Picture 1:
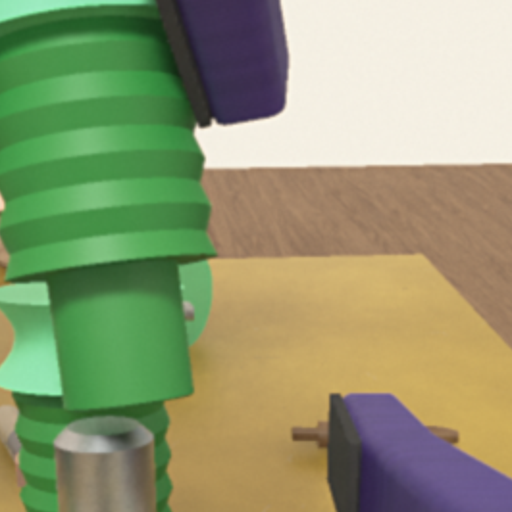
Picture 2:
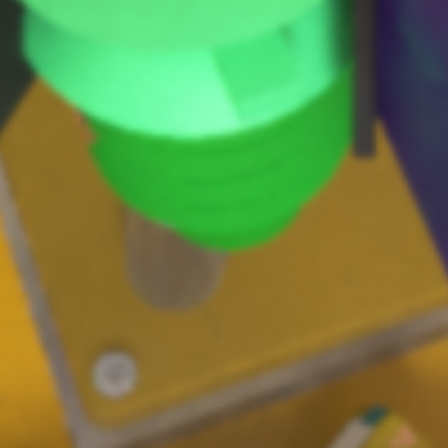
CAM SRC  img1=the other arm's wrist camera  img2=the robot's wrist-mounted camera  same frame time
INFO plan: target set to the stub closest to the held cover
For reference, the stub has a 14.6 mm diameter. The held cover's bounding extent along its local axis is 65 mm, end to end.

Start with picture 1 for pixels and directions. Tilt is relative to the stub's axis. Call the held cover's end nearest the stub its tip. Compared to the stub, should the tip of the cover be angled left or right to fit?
Left.
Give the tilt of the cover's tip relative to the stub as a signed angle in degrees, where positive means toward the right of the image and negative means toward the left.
+4.9°
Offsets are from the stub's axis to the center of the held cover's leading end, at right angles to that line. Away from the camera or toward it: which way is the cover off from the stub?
toward
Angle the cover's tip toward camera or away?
away
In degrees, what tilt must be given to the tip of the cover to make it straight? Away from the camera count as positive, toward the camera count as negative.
+10.5°
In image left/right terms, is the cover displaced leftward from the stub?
No
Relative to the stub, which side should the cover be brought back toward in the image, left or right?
Left
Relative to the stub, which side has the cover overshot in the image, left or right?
Right
